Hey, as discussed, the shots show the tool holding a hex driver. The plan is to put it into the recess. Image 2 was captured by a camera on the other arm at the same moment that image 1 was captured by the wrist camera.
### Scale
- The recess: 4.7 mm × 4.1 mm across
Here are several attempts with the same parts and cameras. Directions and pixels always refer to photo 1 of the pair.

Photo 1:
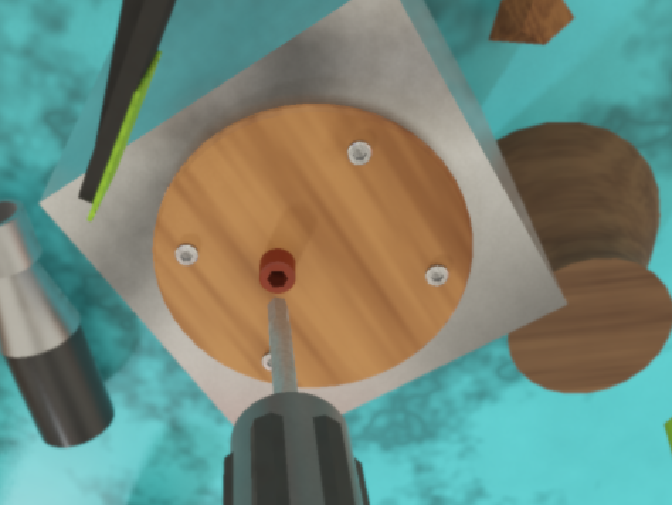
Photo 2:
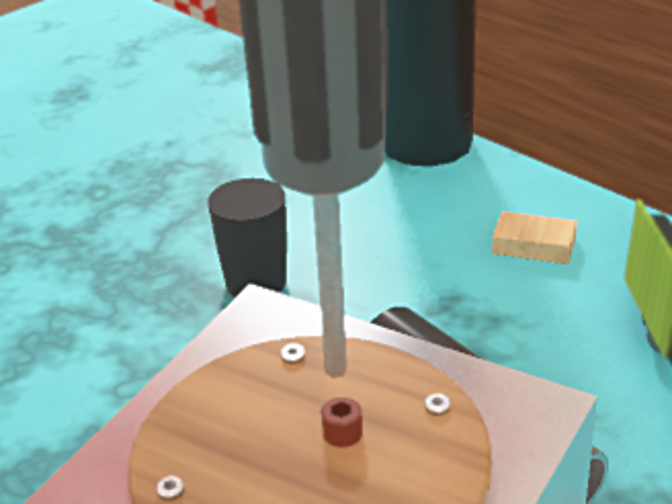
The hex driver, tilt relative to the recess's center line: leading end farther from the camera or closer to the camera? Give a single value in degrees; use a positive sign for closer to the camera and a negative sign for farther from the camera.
-7
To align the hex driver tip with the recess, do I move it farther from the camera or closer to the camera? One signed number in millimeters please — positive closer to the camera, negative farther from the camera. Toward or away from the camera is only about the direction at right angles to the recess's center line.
+1.0
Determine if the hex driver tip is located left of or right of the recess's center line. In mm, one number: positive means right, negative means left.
+0.1
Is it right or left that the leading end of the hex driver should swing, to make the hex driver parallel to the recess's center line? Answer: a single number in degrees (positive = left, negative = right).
-3
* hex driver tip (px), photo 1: [277, 305]
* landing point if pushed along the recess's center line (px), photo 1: [277, 282]
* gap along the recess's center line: 9.3 mm

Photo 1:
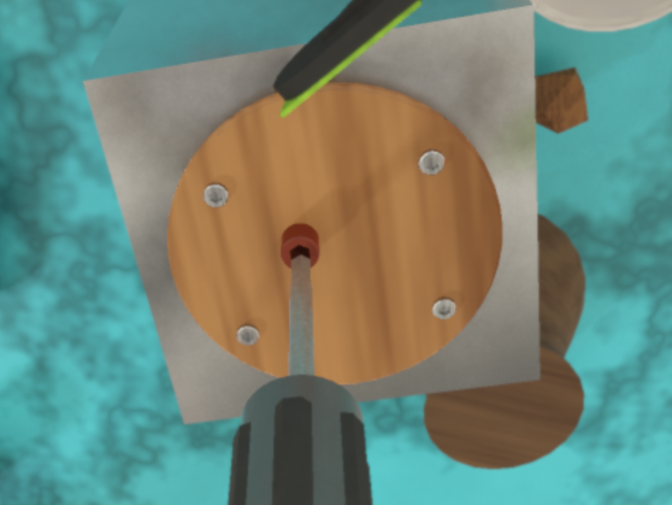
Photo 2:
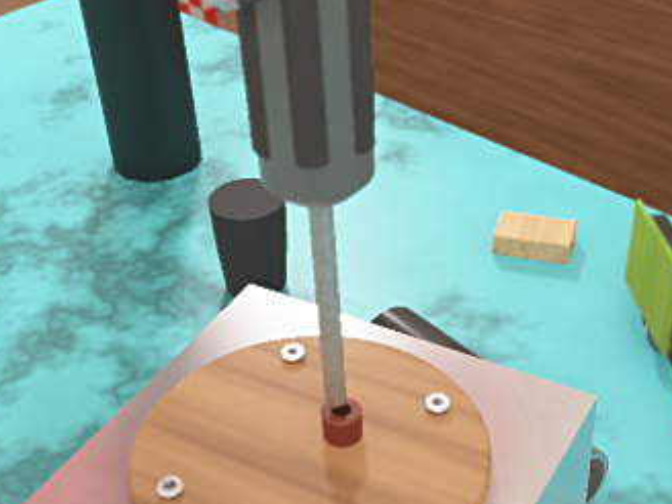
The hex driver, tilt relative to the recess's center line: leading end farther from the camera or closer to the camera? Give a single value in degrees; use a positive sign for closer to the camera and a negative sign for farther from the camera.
0
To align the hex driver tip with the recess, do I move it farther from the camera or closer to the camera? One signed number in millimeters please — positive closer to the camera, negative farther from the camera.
+1.1
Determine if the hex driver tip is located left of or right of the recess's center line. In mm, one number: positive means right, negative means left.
+0.2
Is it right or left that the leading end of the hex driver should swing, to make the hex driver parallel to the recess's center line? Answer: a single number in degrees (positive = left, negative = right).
0
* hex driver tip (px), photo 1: [300, 263]
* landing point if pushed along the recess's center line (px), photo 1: [300, 259]
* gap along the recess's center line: 1.9 mm

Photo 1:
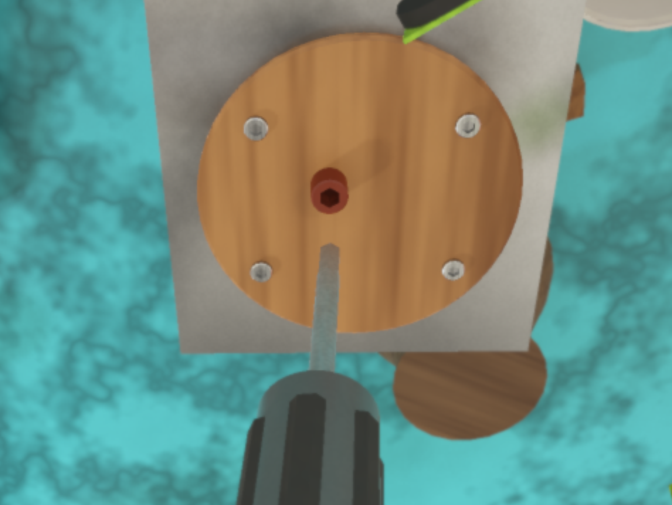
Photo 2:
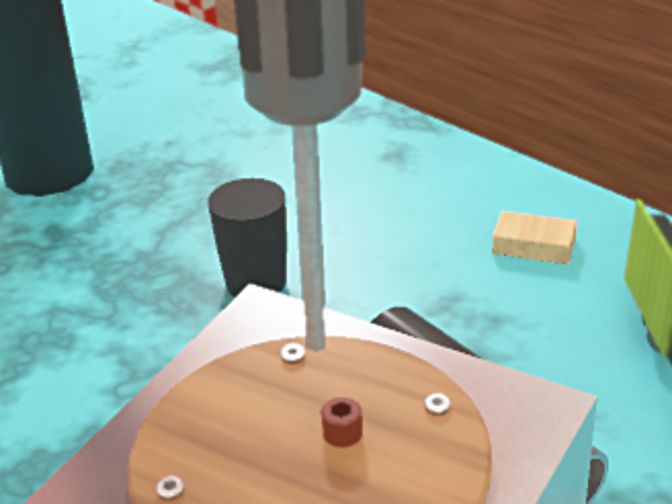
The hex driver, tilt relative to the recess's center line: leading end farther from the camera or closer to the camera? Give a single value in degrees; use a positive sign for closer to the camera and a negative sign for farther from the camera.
+1
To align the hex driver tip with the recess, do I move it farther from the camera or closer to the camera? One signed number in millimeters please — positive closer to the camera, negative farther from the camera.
+4.9
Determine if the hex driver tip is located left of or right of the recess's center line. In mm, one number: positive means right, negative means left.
-0.6
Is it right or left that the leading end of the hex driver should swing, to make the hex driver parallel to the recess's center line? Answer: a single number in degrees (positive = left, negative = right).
+4
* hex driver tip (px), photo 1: [330, 251]
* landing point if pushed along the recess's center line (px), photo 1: [328, 218]
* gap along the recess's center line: 14.2 mm

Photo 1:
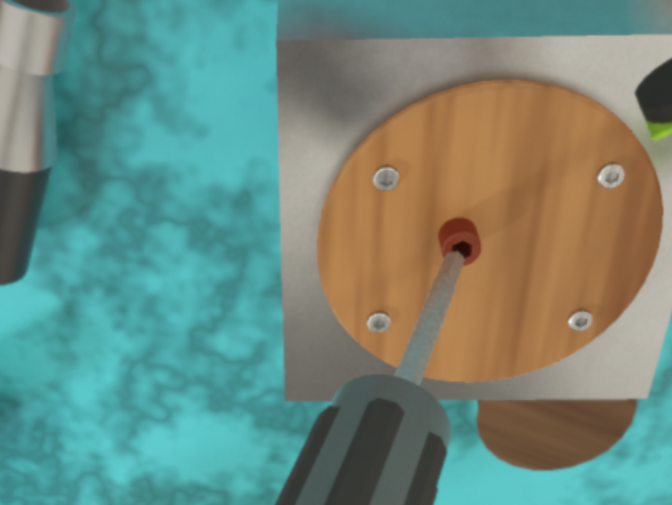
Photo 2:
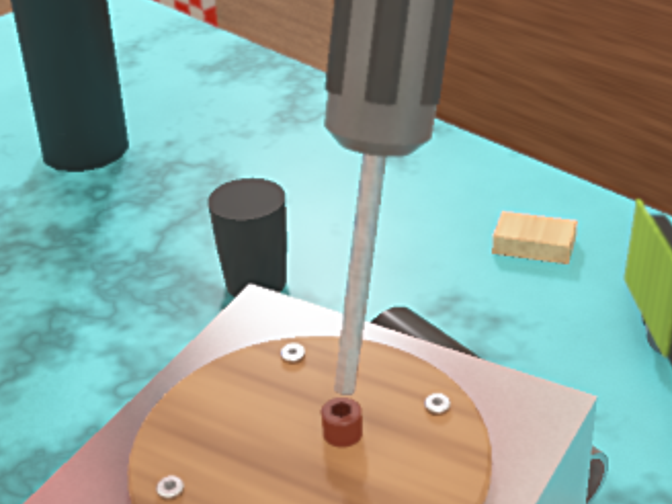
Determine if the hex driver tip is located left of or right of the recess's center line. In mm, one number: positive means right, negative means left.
-1.8
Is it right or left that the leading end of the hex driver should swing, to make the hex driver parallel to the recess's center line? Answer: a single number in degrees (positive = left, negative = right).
+18
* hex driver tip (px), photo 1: [454, 259]
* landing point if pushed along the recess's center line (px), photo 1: [452, 251]
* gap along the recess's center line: 3.2 mm

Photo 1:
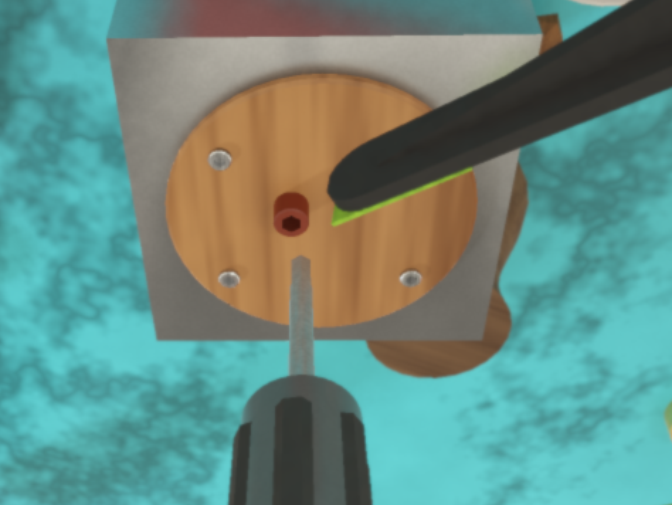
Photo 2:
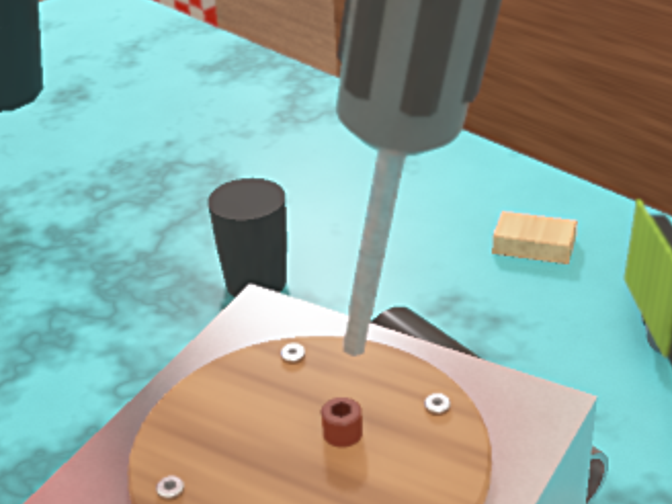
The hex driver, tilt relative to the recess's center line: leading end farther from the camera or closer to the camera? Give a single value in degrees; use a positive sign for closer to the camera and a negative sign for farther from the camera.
-12
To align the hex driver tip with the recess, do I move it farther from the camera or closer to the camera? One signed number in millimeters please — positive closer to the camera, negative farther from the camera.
-4.9
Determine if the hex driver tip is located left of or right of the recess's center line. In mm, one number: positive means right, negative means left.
+2.1
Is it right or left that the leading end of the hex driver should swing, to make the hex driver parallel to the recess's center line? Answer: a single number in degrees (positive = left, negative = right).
0
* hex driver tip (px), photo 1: [300, 263]
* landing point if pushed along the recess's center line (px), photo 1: [301, 206]
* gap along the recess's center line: 19.0 mm
